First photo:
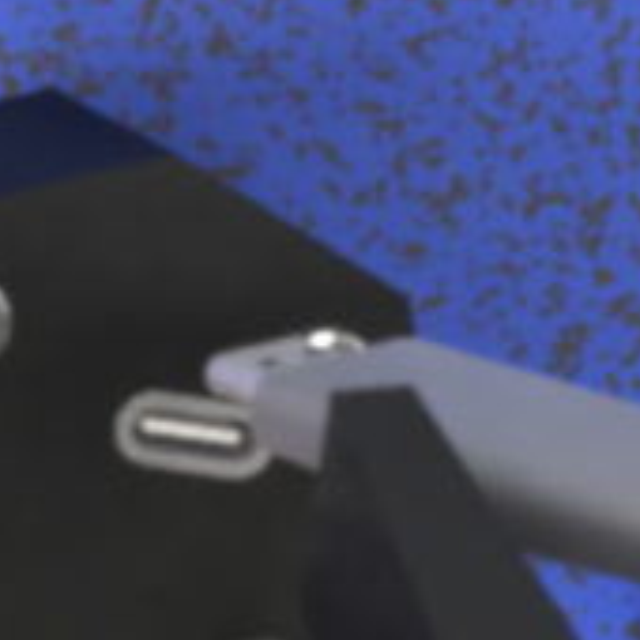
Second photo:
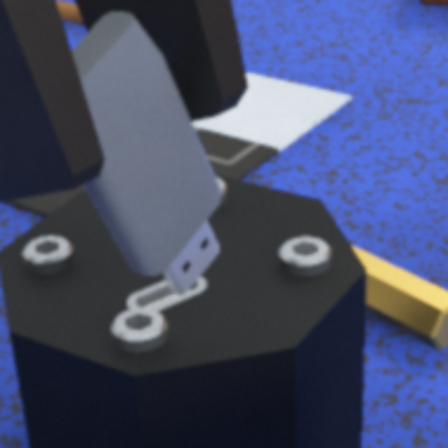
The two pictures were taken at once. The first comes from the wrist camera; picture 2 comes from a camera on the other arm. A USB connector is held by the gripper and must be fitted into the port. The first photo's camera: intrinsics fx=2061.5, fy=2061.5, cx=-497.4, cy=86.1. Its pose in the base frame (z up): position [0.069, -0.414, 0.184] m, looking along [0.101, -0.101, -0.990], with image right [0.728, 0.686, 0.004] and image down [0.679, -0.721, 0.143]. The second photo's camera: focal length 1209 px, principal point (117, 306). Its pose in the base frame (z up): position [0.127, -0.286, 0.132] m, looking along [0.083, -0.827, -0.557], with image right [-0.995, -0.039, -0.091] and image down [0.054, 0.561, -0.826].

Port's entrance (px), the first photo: (195, 434)
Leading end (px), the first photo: (254, 363)
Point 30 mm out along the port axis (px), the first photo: (381, 606)
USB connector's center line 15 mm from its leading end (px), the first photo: (438, 426)
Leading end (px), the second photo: (196, 270)
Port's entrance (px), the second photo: (167, 293)
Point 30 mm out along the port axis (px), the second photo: (148, 70)
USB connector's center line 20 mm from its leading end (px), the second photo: (138, 152)
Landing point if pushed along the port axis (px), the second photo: (199, 318)
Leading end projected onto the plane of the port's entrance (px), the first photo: (217, 335)
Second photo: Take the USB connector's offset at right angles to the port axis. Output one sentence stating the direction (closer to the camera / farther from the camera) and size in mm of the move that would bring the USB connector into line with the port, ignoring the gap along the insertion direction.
Move it 6.1 mm farther from the camera.
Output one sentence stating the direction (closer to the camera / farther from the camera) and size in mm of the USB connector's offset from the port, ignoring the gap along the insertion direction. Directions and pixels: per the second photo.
The USB connector is 6.1 mm closer to the camera.
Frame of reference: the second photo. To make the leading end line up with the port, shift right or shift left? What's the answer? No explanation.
Left
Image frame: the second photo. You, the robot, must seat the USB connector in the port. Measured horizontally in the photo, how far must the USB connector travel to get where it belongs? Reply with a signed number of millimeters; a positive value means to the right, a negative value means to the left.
-3.7 mm
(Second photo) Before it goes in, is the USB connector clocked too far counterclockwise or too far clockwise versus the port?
counterclockwise
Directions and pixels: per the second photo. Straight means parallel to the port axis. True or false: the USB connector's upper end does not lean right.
true
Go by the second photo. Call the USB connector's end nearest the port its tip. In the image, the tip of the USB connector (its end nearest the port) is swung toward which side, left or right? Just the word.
right
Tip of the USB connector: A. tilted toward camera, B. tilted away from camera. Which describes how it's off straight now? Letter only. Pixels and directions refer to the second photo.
B
